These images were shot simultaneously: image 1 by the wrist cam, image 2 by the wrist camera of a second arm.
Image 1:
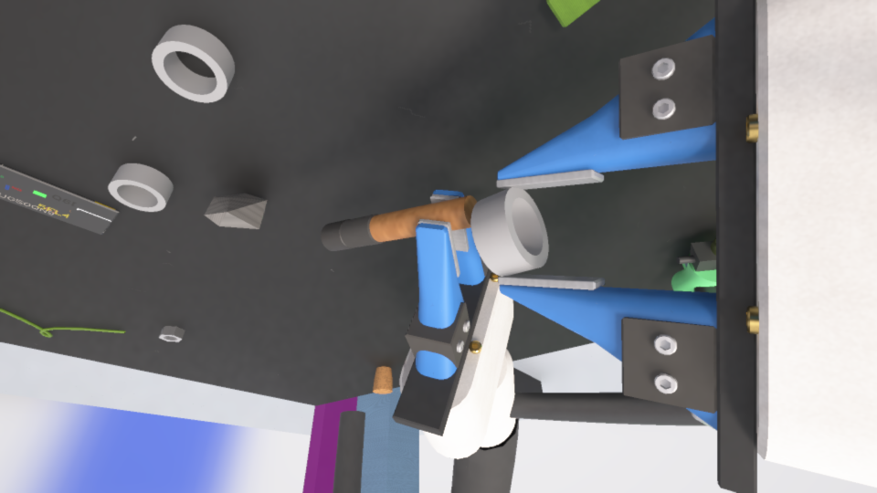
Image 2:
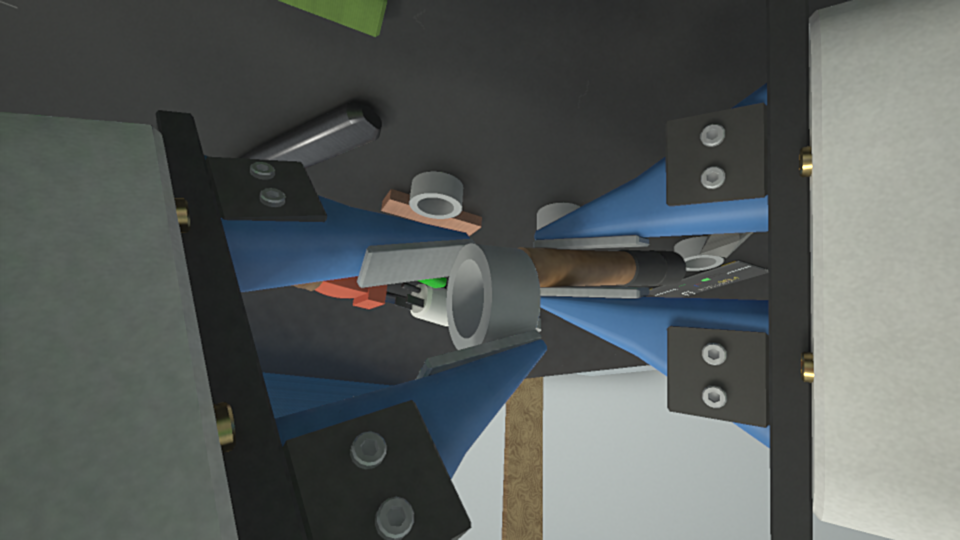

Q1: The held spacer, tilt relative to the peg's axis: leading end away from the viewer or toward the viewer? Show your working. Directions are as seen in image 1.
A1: If it were straight, the held spacer would be seen about 64° from end-on
It's seen about 61° from end-on
Its back end leans 64 - 61 = 3° toward the viewer, so its leading end points away from the viewer
Final answer: Away

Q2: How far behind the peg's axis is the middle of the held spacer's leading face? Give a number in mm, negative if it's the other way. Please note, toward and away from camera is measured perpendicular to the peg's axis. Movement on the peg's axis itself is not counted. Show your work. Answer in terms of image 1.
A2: Image 1: leading end at (494, 237), peg at (472, 211)
Image 2: leading end at (512, 300), peg at (520, 267)
Let g be the gap along the axis, d the offset away from image 1's camera, and s the offset downward in image 1
s ≈ 8.7 mm
In image 1 it looks 4.9 mm out along the axis: 0.88 g + 0.47 d - 0.02 s = 4.9
In image 2 it looks 1.9 mm out along the axis: 0.76 g - 0.42 d - 0.5 s = 1.9
Solving: g = 7.0 mm, d = -2.3 mm
Final answer: -2.3
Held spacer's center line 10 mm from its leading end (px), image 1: (525, 227)
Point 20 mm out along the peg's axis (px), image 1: (535, 199)
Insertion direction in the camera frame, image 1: [-0.82, 0.11, 0.56]
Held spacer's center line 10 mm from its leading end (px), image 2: (470, 298)
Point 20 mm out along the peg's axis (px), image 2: (448, 267)
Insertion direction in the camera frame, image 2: [0.82, 0.00, 0.57]
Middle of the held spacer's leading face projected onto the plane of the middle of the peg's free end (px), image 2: (535, 299)
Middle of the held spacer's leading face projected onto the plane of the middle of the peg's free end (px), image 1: (473, 240)

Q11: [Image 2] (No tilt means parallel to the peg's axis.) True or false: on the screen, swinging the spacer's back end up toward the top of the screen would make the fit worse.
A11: True
